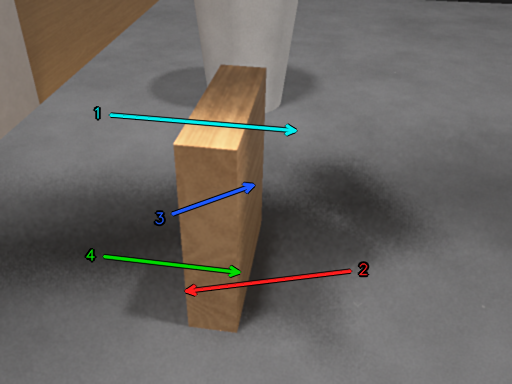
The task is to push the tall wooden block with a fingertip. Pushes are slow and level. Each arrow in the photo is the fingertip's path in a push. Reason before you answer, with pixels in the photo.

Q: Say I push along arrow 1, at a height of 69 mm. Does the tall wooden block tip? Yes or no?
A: Center of mass: (228, 193)
Path: (111, 115) to (294, 130)
The push is 69 mm up, and the edge of the base is 9 mm past the center of mass.
Tipping takes table friction over about 0.1, and most tables have more.
Answer: Yes
